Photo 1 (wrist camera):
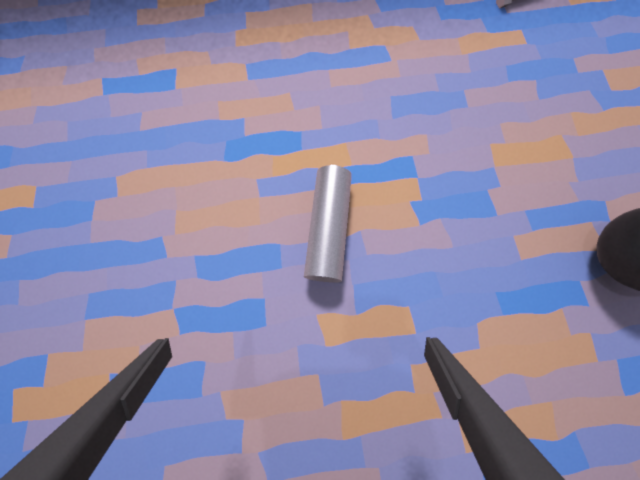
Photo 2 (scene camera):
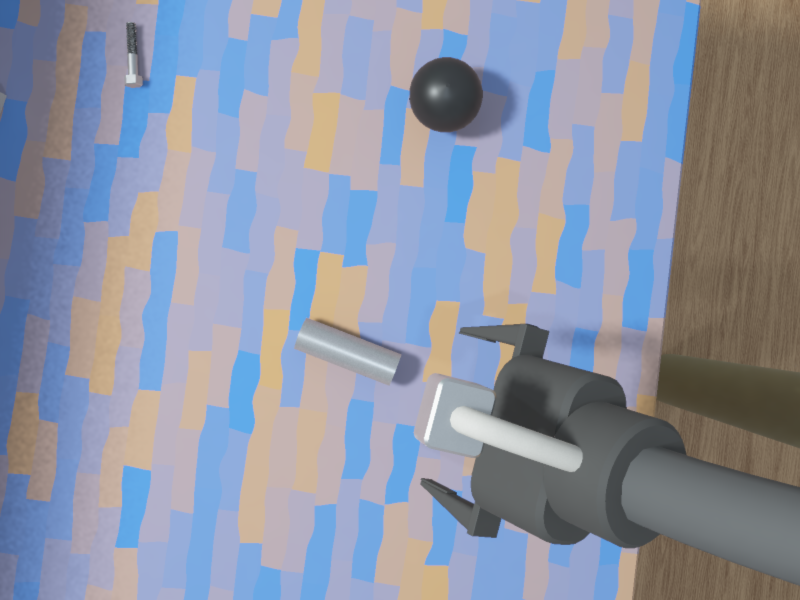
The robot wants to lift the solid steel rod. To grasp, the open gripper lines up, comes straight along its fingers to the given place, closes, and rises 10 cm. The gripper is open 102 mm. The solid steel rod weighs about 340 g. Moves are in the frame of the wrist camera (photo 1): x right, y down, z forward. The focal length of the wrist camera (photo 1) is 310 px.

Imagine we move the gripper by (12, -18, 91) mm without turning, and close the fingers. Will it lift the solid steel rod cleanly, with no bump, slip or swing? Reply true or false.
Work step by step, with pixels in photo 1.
Open fingertips: (250, 276) and (397, 275)
Their height above the table: 11 mm
Way in: clear.
The fingers overlap it by 12 mm from their tips.
Width at the pads: 26 mm
Once gripped, the pads press on it head-on.
Weight: about 340 g
Center of mass: (328, 224)
The pads can hold that.
Answer: true
